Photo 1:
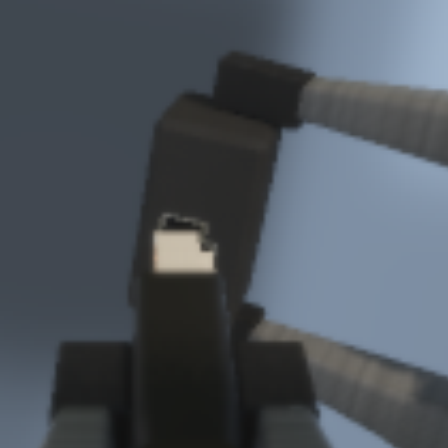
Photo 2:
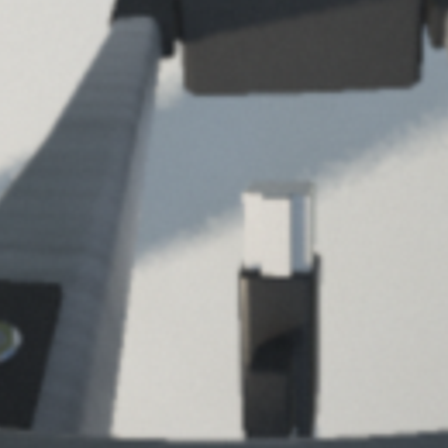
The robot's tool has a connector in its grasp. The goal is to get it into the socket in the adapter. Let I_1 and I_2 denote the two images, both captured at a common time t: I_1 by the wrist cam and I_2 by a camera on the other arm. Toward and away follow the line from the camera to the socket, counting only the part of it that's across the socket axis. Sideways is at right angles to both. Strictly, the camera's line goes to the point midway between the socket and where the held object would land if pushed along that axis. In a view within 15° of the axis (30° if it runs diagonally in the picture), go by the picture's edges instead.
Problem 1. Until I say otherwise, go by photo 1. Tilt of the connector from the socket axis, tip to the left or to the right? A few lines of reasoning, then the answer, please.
Tip at [176, 266]
30 mm back along its center line: [181, 368]
If it were straight, that would be at [121, 358]
The difference has a component of 56.3 px to the right
At about 7.72 px/mm, that's 56.3 / 7.72 = 7.3 mm
Its back end leans asin(7.3 / 30) = 14° that way, so its tip points to the left
Final answer: left

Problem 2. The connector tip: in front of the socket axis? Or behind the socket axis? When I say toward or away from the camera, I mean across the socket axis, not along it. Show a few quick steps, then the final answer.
Photo 1: tip at [176, 266], socket at [178, 251]
Photo 2: tip at [279, 186], socket at [326, 62]
Let g be the gap along the axis, d the offset away from photo 1's camera, and s the offset to the right in photo 1
s ≈ 0.8 mm
In photo 1 it looks 2.1 mm out along the axis: 0.45 g + 0.89 d = 2.1
In photo 2 it looks 22.1 mm out along the axis: 0.89 g - 0.17 d + 0.43 s = 22.1
Solving: g = 22.7 mm, d = -9.1 mm
Final answer: in front

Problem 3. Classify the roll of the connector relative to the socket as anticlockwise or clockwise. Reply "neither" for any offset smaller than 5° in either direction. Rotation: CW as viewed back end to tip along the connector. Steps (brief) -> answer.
Across its tip, its midline runs from [147, 266] to [204, 265]
Matched to the socket, that would run from [147, 262] to [204, 269]
So it's rolled about 9° anticlockwise
Final answer: anticlockwise
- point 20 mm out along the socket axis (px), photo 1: [149, 300]
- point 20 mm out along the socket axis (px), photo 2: [326, 161]
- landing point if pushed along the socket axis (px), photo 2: [276, 74]
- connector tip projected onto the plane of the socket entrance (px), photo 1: [206, 213]
